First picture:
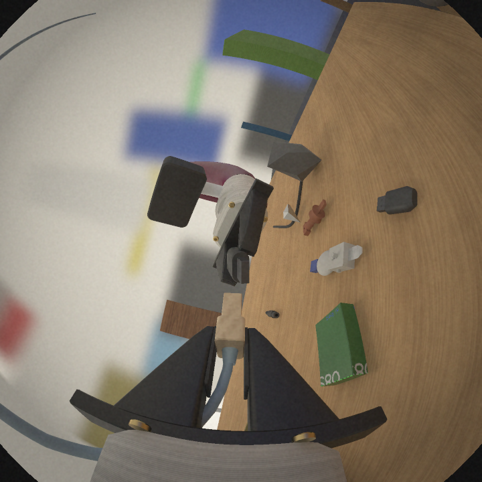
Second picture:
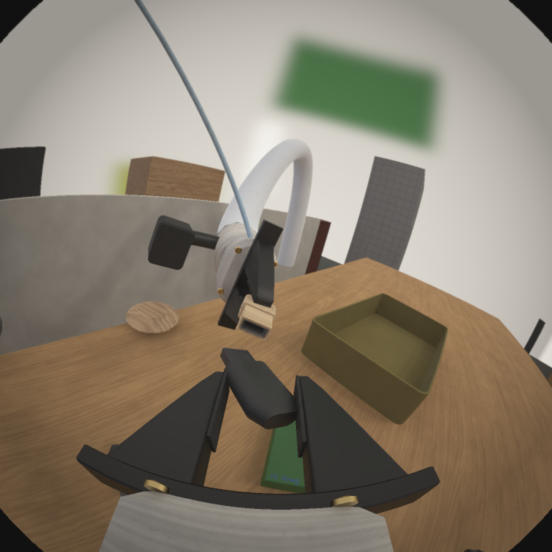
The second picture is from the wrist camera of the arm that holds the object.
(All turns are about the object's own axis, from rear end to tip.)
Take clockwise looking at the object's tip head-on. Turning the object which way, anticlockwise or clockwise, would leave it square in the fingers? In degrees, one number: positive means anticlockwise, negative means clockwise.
-22.4
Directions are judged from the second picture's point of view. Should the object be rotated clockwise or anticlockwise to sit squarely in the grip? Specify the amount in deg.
22.4 degrees anticlockwise
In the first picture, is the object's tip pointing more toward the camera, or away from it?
Toward
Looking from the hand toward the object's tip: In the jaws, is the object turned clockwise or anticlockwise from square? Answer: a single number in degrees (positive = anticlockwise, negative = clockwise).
-22.4
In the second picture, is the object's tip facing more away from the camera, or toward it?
Away
